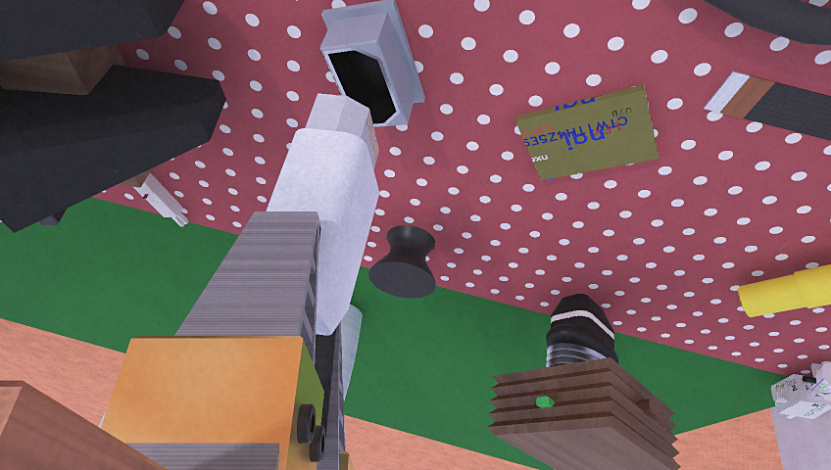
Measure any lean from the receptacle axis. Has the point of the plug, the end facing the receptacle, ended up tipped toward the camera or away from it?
Toward the camera

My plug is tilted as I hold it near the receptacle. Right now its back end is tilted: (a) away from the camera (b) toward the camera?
a

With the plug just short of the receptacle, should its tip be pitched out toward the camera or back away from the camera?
Back away from the camera

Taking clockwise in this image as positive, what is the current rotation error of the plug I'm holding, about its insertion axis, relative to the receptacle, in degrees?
+12°

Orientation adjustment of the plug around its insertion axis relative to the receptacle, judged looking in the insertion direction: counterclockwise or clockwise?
counterclockwise

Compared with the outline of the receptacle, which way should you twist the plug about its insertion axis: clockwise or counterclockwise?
Twist it counterclockwise.
